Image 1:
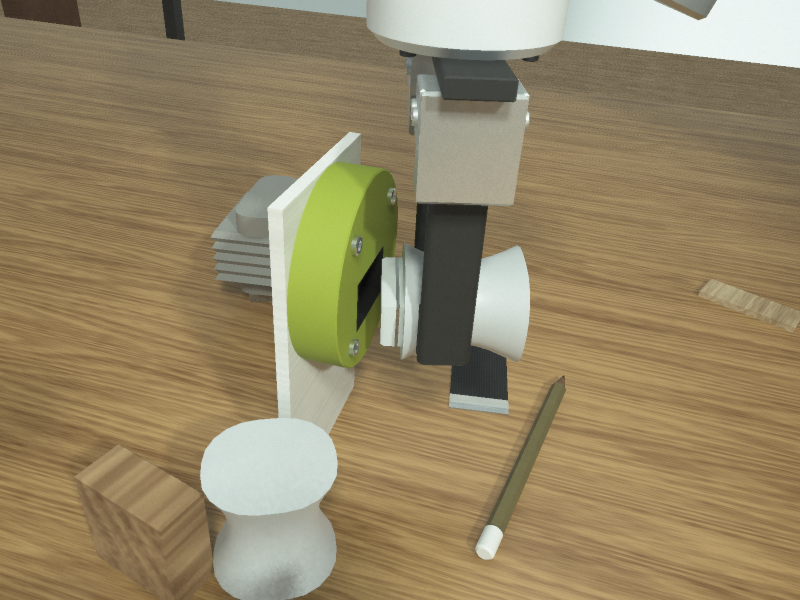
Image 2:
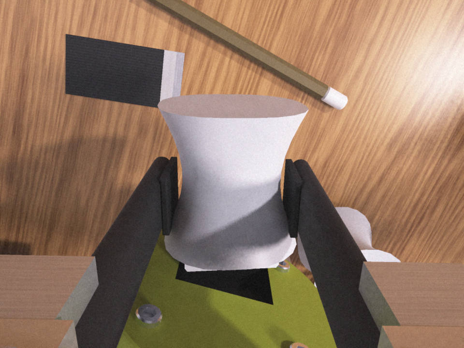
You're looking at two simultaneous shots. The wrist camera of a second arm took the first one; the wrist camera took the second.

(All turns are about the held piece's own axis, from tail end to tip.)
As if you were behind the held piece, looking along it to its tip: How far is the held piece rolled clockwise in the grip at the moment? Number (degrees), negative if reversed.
-6
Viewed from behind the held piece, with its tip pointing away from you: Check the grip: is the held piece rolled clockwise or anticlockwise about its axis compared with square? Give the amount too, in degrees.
6° anticlockwise
